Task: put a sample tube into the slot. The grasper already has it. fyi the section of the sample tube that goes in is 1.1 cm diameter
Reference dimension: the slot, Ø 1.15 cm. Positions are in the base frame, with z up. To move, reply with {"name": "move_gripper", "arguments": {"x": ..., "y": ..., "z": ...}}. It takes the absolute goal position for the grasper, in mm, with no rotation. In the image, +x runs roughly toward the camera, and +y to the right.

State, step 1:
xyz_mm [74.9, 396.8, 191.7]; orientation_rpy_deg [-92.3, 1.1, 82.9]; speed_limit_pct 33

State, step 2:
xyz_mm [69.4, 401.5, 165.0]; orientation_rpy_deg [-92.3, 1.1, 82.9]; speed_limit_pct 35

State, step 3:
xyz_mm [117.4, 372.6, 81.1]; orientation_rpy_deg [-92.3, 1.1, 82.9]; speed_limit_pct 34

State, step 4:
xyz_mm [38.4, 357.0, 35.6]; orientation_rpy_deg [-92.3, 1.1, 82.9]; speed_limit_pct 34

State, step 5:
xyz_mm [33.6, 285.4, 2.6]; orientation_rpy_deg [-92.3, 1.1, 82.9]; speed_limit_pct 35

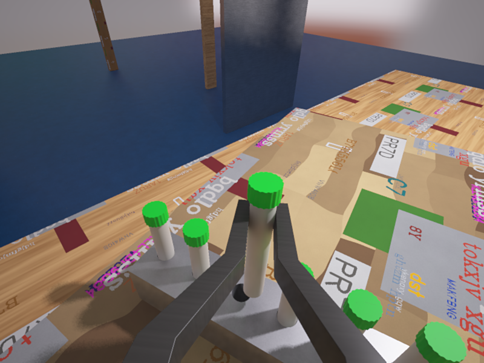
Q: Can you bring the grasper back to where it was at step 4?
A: {"name": "move_gripper", "arguments": {"x": 38.4, "y": 357.0, "z": 35.6}}
